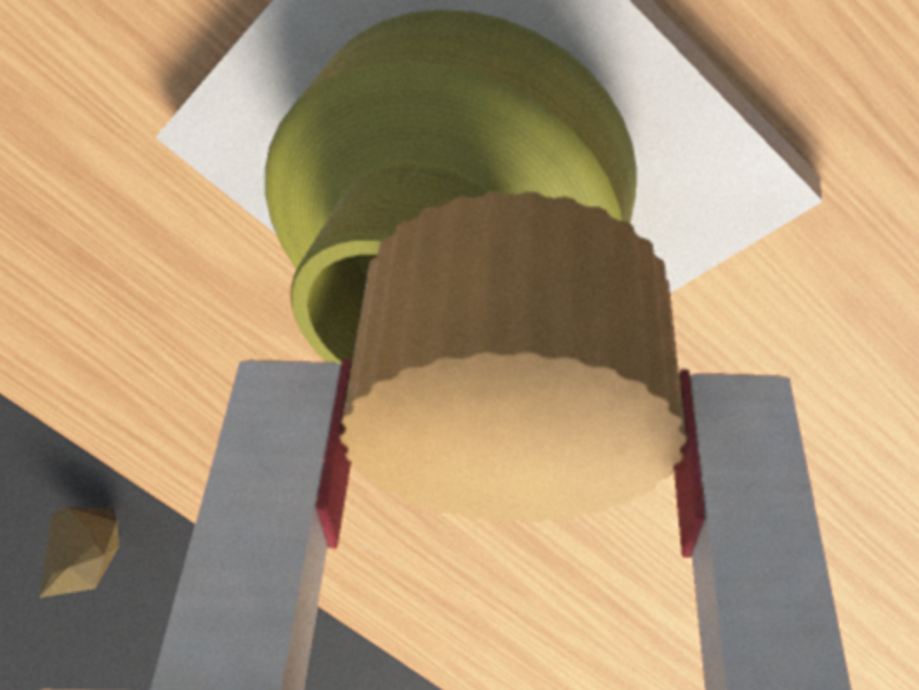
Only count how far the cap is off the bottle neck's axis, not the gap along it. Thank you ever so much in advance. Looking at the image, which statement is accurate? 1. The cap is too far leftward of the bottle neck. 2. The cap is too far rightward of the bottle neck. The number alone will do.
2

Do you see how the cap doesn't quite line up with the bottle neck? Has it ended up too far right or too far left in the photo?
It's ended up too far right.

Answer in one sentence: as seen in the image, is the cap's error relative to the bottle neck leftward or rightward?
Its error is rightward.

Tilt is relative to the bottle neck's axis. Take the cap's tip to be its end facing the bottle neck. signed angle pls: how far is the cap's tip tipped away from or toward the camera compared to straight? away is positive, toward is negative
-7°

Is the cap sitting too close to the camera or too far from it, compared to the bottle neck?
Too close

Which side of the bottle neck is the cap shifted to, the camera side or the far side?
The camera side, 21.3 mm.

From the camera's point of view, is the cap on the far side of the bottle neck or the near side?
The near side

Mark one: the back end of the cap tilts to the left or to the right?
right
